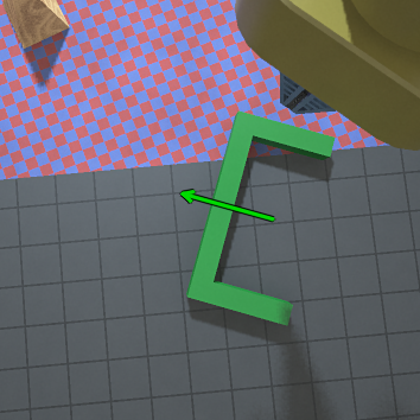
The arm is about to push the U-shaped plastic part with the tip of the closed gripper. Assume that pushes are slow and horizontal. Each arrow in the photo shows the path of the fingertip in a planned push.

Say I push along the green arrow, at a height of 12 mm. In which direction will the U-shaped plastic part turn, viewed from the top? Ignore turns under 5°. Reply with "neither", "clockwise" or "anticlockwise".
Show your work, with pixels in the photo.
The push goes from (272, 219) to (182, 193).
In the photo, it goes mostly left.
The center of mass is at (243, 211).
The push's line passes through the center of mass.
Pushing left, through the center of mass, slides it with almost no turn.
Answer: neither
